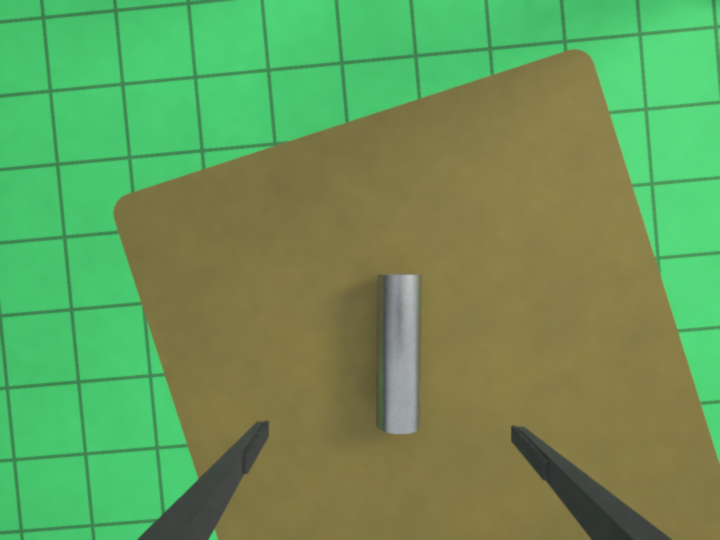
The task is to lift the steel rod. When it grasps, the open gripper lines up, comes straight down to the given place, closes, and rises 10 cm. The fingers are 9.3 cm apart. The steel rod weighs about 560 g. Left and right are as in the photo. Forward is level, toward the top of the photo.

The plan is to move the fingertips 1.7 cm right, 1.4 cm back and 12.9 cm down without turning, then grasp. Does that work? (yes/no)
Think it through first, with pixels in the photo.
Open fingertips: [337, 375] and [470, 377]
Their height above the table: 0.5 cm
Way in: clear.
The fingers overlap it by 2.5 cm from their tips.
Width at the pads: 2.9 cm
Once gripped, the pads press on it head-on.
Weight: about 560 g
Center of mass: [398, 349], 2.0 cm horizontally from the middle of where it's gripped
The pads can hold that.
Answer: yes

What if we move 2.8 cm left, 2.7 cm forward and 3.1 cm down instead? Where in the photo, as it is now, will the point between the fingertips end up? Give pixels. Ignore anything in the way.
[325, 345]

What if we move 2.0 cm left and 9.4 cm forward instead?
[337, 185]

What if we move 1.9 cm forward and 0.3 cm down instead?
[389, 379]

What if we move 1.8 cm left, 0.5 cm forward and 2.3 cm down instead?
[346, 398]
